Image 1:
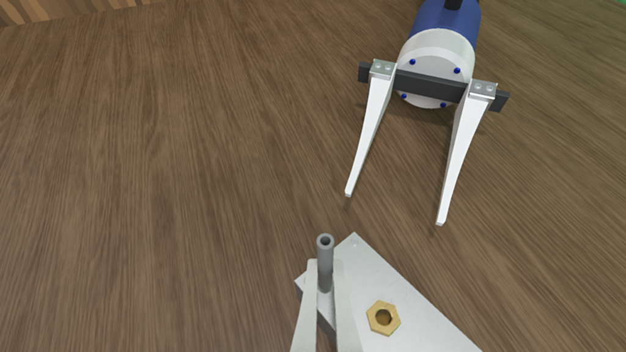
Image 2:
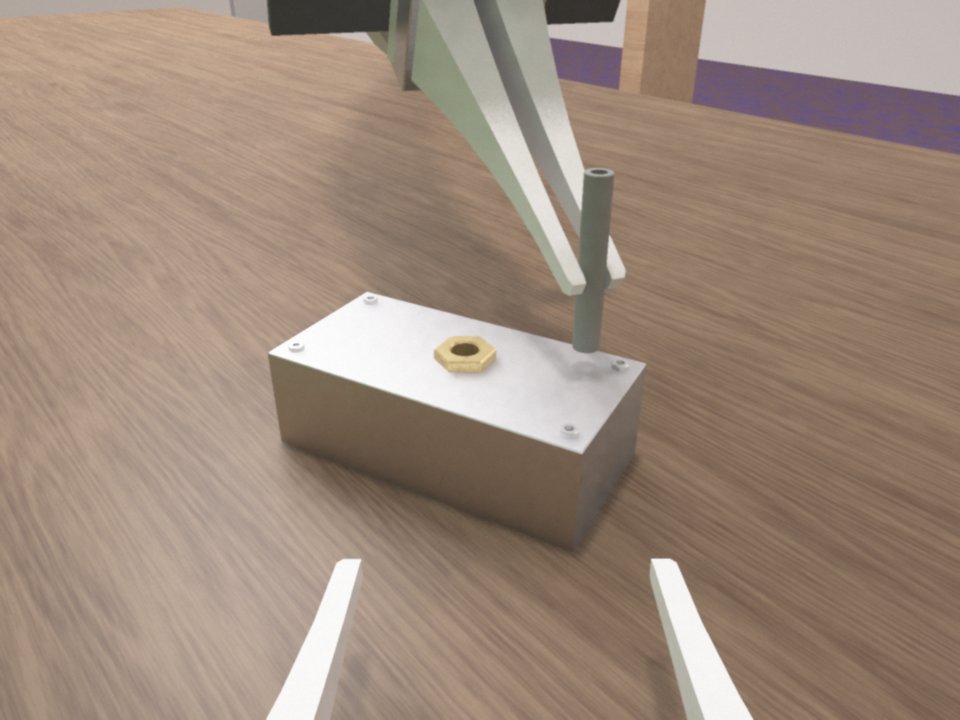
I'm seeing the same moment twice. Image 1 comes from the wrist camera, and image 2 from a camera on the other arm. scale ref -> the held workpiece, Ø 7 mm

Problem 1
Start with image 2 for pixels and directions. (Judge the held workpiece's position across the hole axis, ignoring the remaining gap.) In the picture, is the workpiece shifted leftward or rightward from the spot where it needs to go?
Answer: It's shifted rightward.

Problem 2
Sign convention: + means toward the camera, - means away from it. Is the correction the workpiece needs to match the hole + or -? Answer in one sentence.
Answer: The correction is -.
